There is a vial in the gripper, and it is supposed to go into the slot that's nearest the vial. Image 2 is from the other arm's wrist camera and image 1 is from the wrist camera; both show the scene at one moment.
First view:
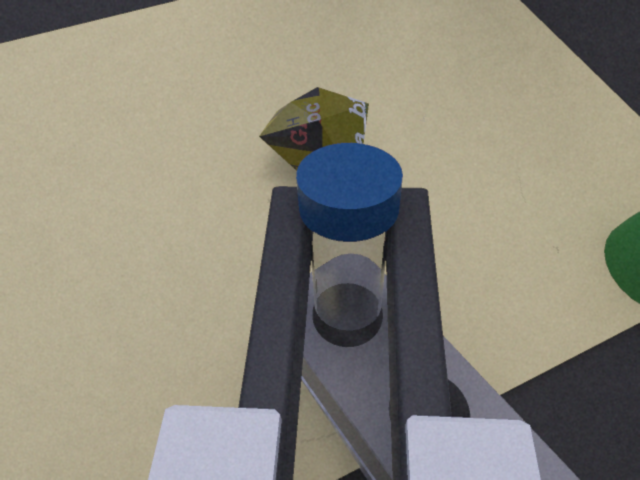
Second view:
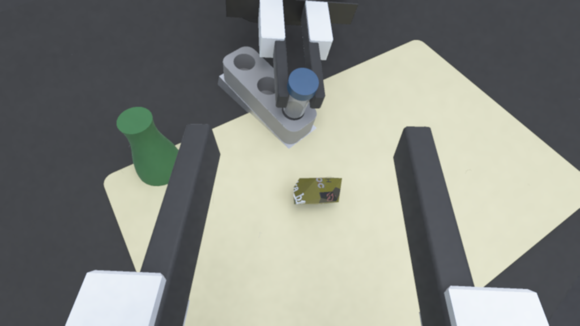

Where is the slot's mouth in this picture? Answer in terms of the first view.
(347, 313)
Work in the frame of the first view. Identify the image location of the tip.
(347, 304)
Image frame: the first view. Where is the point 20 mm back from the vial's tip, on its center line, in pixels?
(348, 255)
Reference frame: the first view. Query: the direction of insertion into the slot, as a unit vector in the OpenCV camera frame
[0.05, 0.58, 0.81]
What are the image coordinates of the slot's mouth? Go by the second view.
(293, 110)
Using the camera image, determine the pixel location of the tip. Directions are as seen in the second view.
(293, 108)
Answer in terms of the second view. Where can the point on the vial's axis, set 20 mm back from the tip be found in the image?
(297, 97)
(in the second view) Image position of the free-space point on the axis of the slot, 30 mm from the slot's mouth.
(298, 89)
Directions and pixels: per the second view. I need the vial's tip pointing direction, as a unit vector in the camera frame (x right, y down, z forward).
[-0.13, 0.28, 0.95]
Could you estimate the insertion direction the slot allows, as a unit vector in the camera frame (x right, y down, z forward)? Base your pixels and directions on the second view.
[-0.13, 0.43, 0.90]
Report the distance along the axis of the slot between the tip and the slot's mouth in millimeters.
4.2 mm
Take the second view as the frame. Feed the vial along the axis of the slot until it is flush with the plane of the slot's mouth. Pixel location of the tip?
(293, 111)
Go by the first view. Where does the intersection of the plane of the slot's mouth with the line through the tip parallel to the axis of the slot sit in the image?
(347, 311)
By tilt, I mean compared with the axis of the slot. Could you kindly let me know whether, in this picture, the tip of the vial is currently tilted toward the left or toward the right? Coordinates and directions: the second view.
The tip is tilted toward the left.
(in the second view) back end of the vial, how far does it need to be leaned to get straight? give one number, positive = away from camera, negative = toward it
+9°
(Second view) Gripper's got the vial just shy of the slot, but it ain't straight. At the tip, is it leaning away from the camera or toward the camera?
Away
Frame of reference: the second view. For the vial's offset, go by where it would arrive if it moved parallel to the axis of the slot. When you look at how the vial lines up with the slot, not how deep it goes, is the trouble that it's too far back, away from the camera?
No
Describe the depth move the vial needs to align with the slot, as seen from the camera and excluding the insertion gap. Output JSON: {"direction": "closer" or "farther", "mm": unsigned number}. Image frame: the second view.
{"direction": "farther", "mm": 0.9}
